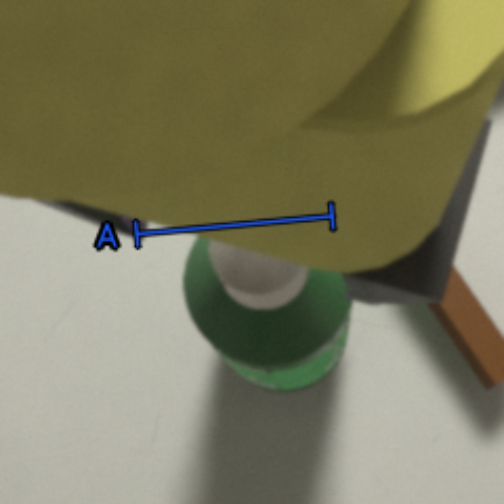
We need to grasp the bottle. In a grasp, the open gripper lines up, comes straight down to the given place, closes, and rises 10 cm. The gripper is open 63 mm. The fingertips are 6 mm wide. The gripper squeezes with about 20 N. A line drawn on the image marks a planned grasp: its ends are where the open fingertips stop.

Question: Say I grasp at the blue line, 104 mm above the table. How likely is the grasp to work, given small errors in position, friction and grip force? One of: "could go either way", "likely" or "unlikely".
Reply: unlikely
